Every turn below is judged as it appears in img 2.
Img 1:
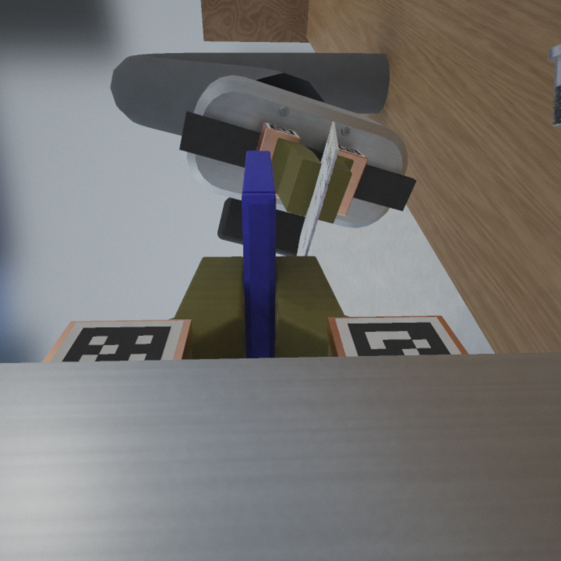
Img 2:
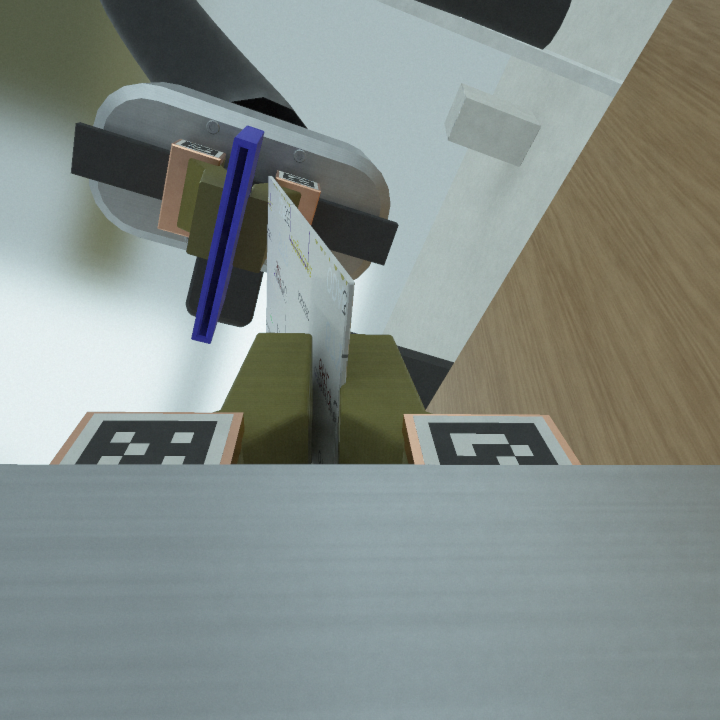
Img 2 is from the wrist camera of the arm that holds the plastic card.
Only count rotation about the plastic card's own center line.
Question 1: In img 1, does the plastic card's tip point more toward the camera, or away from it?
Toward
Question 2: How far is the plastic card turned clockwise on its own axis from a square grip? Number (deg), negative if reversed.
3
